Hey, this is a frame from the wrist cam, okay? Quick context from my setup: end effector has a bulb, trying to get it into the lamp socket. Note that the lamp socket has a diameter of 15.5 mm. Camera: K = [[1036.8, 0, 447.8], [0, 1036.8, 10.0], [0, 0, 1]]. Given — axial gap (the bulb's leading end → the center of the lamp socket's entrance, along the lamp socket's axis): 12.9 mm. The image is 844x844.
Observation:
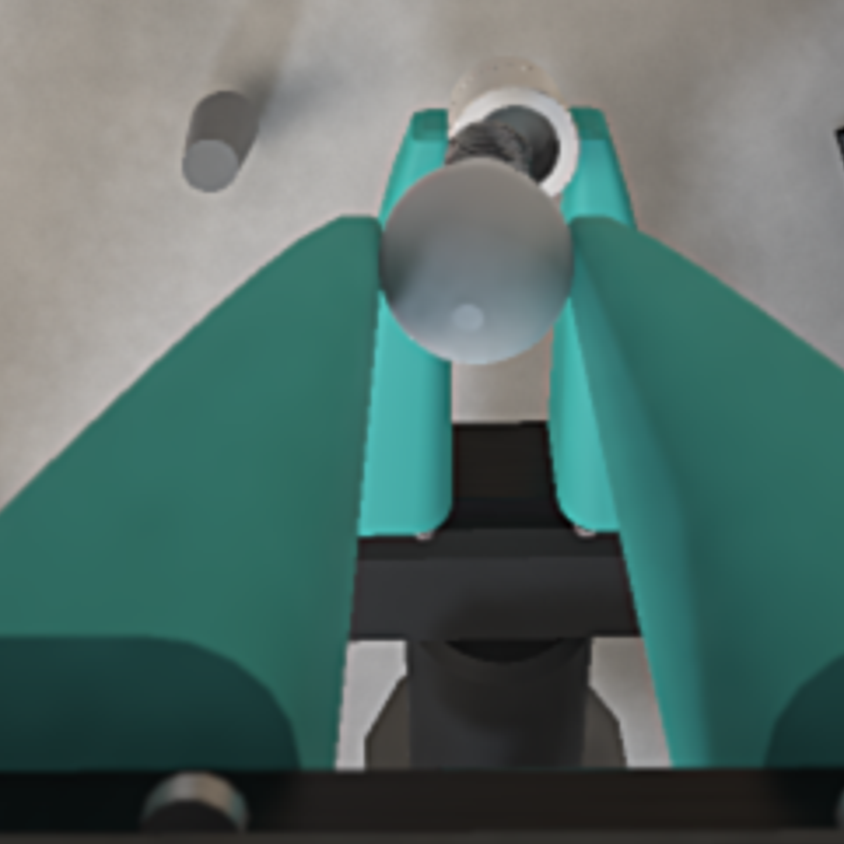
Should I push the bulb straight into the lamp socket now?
Not yet. Tilt the bulb's tail end 7.6° to the right and 7.1° nearer to the camera, pivoting on its leading end. Move the bulb 4.5 mm to the right and 3.6 mm further from the camera. Then slide it straight in.
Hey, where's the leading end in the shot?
(488, 158)
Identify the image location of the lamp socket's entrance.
(514, 149)
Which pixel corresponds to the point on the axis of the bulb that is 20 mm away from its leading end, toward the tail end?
(480, 222)
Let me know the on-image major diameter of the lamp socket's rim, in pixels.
91
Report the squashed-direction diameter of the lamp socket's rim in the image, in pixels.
86
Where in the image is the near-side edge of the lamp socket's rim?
(506, 106)
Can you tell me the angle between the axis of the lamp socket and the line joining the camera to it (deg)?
18.0
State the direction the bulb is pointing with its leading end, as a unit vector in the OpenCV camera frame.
[0.09, -0.31, 0.95]
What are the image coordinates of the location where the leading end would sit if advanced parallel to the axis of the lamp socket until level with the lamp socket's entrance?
(484, 134)
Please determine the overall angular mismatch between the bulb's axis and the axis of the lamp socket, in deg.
10.4
